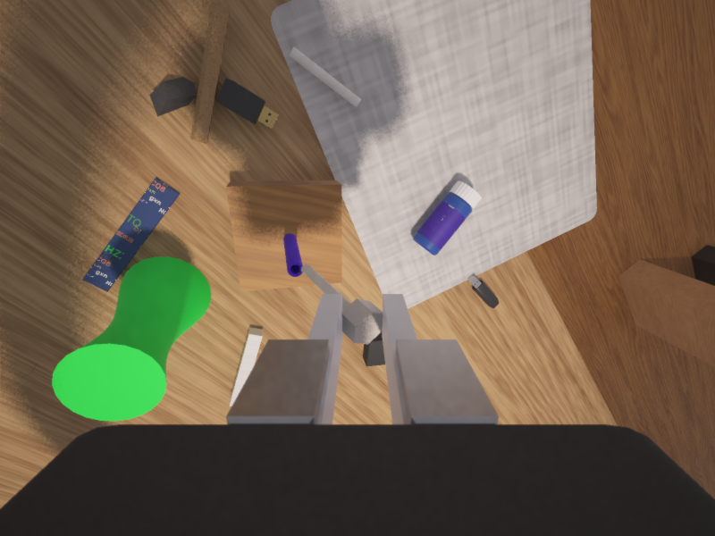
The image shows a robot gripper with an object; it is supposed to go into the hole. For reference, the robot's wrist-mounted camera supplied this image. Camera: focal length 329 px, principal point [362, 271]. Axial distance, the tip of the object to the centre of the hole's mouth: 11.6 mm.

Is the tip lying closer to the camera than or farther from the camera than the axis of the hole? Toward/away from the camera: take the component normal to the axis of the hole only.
closer
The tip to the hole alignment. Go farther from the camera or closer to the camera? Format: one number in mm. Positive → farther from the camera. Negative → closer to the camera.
4
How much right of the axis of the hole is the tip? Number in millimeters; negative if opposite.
6
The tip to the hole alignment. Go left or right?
left
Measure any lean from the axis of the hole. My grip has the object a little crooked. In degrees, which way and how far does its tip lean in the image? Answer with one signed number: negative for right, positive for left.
21°
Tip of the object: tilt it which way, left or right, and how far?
21° to the right
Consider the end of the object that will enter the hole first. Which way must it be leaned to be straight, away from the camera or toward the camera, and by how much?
Away from the camera, 13°
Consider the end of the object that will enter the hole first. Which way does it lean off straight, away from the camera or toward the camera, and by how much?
Toward the camera, 13°
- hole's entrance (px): [295, 269]
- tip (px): [305, 268]
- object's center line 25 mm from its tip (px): [327, 288]
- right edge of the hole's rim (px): [300, 268]
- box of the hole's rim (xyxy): [290, 264, 300, 274]
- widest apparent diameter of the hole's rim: 10 px
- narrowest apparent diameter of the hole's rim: 9 px
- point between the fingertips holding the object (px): [362, 314]
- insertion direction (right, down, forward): [-0.25, -0.39, 0.89]
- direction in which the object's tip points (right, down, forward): [-0.60, -0.46, 0.65]
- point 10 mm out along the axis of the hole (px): [296, 275]
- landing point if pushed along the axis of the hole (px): [303, 261]
